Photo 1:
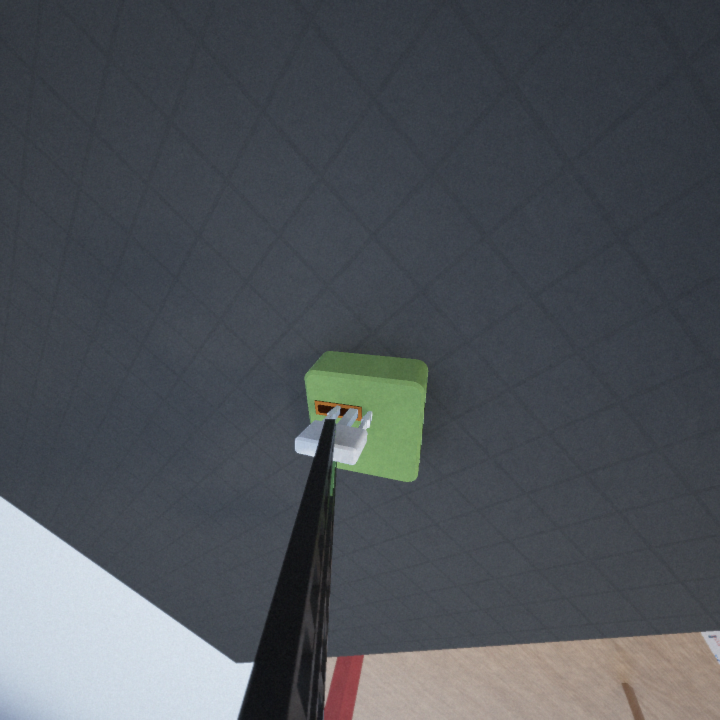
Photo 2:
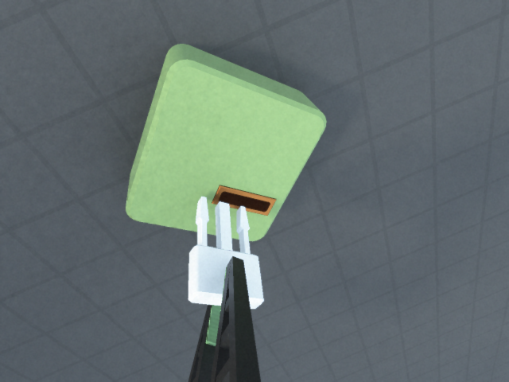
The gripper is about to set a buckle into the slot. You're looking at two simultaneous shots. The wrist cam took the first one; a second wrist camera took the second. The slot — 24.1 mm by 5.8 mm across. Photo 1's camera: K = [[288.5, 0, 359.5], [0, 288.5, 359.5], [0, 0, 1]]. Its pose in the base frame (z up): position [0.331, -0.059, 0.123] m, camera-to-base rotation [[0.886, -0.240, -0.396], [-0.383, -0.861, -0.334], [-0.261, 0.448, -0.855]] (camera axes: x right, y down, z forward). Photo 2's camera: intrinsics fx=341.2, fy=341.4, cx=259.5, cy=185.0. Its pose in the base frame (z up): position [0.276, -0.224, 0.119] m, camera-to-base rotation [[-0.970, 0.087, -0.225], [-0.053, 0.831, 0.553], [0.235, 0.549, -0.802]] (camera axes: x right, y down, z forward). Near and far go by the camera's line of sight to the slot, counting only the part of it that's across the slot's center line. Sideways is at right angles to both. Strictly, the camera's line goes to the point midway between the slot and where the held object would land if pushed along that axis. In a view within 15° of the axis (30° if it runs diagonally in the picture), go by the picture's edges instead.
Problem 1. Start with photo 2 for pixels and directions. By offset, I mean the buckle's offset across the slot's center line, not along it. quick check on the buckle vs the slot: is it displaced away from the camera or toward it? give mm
toward the camera, 3.8 mm

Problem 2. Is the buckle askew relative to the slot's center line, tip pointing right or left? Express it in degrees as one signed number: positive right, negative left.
9

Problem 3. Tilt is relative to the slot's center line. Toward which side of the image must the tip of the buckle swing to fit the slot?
Left

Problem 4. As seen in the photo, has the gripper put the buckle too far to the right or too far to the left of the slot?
It has put it too far to the left.

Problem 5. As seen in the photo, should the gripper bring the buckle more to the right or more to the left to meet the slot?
It should bring it more to the right.

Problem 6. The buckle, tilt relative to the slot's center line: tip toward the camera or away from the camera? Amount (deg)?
13° toward

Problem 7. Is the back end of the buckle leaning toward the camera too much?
No

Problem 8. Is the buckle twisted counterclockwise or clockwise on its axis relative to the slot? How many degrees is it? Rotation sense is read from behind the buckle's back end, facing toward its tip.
1° clockwise

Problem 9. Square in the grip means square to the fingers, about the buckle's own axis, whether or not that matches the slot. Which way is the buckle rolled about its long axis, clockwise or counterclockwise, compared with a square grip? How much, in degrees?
0°
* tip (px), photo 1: (354, 412)
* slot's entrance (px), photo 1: (337, 411)
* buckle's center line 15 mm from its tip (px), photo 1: (345, 423)
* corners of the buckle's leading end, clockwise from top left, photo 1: (336, 405), (372, 411), (371, 419), (336, 413)
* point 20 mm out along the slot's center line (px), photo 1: (324, 435)
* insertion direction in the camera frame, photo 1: [0.26, -0.45, 0.86]
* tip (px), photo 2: (222, 204)
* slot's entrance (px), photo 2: (245, 202)
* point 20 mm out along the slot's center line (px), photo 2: (255, 231)
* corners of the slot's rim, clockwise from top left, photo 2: (222, 190), (271, 202), (266, 212), (217, 201)
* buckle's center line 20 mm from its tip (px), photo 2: (224, 244)
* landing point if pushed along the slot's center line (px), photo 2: (221, 202)
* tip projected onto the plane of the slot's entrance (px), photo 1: (355, 409)

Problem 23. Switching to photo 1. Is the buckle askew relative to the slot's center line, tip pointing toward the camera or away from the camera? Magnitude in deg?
14° away

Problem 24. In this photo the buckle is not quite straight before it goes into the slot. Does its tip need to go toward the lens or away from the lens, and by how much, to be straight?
Toward the lens, 14°
